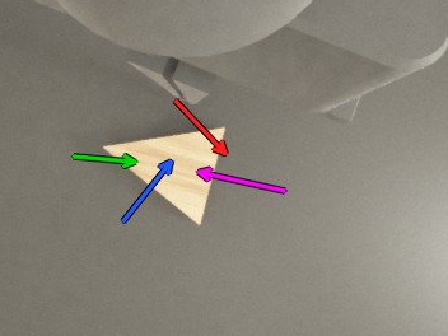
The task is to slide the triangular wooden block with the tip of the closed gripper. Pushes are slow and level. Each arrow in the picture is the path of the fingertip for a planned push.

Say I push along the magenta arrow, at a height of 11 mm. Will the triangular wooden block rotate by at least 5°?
No.
